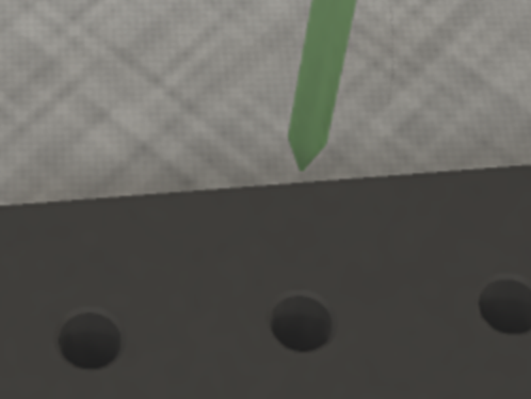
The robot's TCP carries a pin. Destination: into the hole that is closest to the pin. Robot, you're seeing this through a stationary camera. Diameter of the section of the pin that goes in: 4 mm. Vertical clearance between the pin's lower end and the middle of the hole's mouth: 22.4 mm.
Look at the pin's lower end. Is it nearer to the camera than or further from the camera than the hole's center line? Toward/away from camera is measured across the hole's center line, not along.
further
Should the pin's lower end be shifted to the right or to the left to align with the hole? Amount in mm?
right, 3 mm
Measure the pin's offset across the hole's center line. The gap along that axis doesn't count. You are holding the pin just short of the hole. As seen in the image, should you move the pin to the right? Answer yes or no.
Yes
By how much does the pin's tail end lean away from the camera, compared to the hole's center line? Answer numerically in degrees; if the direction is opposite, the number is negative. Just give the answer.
0
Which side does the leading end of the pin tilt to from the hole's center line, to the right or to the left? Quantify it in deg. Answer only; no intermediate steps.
0 degrees
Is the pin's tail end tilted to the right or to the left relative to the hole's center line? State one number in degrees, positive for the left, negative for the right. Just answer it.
0
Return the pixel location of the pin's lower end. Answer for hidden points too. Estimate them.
(301,169)
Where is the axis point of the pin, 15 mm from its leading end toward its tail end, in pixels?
(317,85)
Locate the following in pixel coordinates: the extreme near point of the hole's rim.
(296,348)
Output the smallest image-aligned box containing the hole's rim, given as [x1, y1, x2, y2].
[270, 293, 333, 349]
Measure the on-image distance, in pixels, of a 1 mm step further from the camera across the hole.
8.2
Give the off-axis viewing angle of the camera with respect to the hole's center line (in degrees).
29 degrees
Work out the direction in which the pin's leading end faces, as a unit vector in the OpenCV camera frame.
[-0.01, 0.61, 0.80]
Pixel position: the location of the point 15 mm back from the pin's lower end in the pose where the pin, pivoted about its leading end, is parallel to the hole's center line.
(317,85)
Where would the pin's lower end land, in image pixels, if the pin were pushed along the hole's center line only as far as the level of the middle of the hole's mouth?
(280,278)
